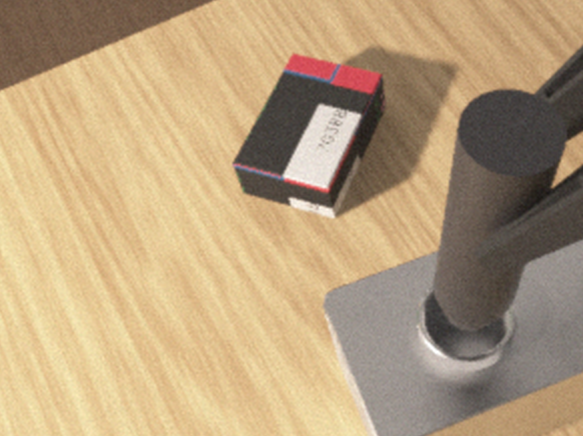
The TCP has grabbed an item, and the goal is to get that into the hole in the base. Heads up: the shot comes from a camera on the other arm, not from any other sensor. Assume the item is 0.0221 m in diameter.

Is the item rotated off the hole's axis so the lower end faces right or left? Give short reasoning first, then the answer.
Lower end at (469, 309)
50 mm back along its center line: (492, 213)
If it were straight, that would be at (471, 210)
The difference has a component of 21.2 px right
At about 4.32 px/mm, that's 21.2 / 4.32 = 4.9 mm
Its top leans asin(4.9 / 50) = 6° that way, so its lower end points left
=> Left
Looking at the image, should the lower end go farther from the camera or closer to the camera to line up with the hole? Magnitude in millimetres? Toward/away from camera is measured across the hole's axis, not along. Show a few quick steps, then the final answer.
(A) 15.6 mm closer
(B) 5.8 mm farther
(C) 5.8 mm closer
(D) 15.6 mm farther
Lower end at (469, 309), hole at (467, 316)
Gap along the axis ≈ 15.8 mm
Pushed straight in, it lands at (468, 333)
Its miss has a component of 17.3 px closer to the camera
Scale that way ≈ 2.99 px/mm
Offset = 17.3 / 2.99 = 5.8 mm
=> B
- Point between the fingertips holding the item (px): (470, 223)
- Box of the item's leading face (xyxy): [445, 288, 492, 330]
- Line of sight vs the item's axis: 27°
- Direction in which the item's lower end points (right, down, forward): [-0.07, 0.47, 0.88]
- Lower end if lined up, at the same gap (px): (467, 291)
